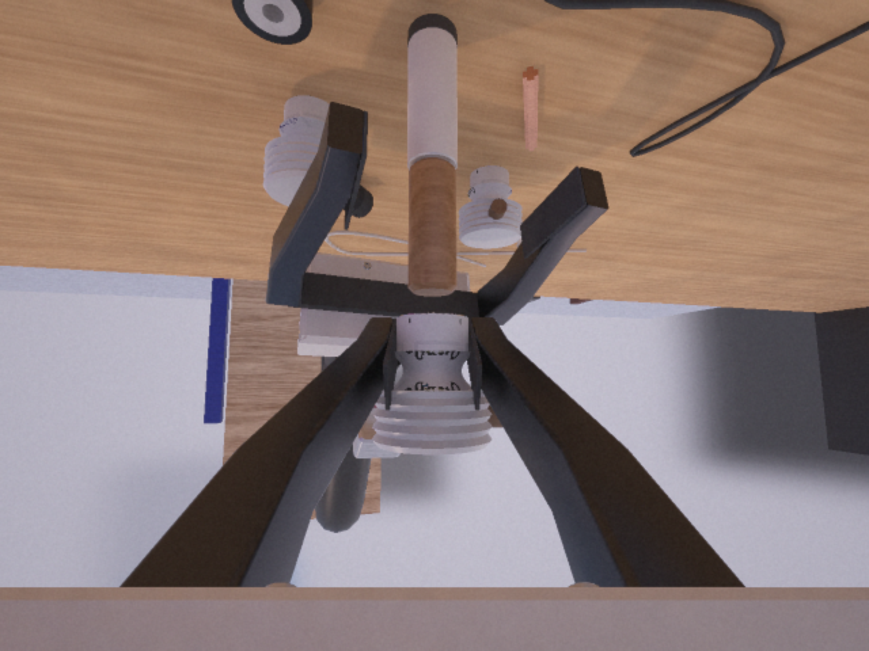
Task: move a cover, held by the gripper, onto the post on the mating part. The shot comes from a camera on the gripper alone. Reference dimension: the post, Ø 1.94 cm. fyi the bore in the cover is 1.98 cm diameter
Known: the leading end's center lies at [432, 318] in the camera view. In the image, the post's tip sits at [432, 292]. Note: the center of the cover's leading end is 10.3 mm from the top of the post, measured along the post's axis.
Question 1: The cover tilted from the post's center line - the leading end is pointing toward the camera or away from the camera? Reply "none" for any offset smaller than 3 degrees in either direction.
none
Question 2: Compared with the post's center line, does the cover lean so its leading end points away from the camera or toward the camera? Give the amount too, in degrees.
0 degrees
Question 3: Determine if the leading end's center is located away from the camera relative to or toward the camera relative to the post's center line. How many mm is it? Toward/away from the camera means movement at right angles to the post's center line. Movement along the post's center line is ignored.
Unclear from this view: probably between 6.0 mm toward and 6.0 mm away. A closer look or another angle would help.
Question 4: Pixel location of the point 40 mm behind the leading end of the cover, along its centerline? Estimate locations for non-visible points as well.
[432, 421]
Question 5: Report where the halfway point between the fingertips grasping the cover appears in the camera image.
[432, 336]
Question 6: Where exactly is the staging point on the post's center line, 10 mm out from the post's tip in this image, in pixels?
[432, 317]
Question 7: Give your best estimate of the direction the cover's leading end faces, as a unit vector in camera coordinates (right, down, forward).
[0.00, -0.99, 0.11]
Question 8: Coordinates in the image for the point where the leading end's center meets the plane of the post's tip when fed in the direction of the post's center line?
[432, 292]
